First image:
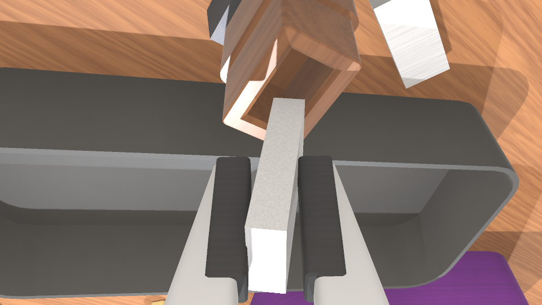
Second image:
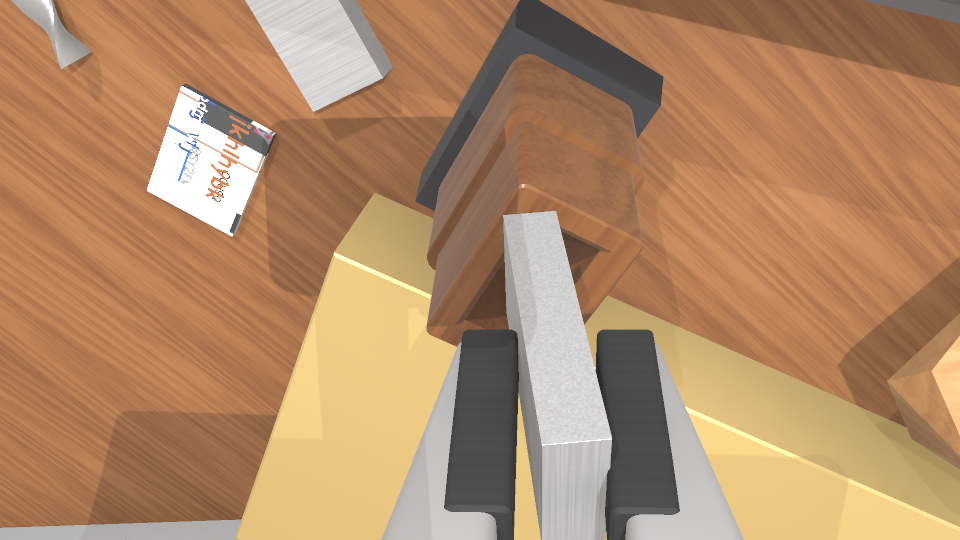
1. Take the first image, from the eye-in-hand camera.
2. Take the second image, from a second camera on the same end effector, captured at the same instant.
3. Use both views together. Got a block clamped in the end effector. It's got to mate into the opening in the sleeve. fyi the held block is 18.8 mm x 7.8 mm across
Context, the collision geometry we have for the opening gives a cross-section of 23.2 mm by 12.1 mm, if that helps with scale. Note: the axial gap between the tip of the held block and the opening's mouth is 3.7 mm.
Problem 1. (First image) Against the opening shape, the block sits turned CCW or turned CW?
CCW
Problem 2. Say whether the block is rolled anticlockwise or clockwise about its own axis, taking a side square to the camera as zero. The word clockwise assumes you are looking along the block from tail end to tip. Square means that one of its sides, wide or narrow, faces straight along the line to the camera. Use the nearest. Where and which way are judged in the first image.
Anticlockwise
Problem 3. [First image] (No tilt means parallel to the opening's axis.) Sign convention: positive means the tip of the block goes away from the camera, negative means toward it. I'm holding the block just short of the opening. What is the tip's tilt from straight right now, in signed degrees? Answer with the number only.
4
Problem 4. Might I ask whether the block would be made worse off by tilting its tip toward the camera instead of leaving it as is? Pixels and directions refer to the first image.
No
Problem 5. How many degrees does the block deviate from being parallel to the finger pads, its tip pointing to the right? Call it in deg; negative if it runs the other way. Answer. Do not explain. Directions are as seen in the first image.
7
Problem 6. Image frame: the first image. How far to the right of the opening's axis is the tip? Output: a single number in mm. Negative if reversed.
-0.5
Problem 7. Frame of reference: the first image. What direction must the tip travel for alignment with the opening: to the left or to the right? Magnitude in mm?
Right, 0.5 mm
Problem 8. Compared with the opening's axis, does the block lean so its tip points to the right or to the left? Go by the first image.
Right
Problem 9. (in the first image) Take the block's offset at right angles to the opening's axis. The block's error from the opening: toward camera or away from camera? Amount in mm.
Away from camera, 8.0 mm.
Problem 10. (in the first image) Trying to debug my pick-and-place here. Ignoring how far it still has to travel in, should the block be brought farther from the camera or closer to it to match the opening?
Closer
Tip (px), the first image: (288, 129)
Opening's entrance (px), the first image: (289, 95)
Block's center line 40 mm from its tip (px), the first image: (268, 246)
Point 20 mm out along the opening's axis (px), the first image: (291, 148)
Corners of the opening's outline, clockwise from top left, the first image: (292, 51), (334, 72), (286, 134), (246, 117)
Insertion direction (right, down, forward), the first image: [0.00, -0.68, 0.73]
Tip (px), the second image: (530, 263)
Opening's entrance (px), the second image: (530, 290)
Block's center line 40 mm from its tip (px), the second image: (570, 468)
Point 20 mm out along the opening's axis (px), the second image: (529, 373)
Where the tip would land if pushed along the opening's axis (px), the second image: (530, 249)
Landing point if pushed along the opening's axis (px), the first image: (288, 120)
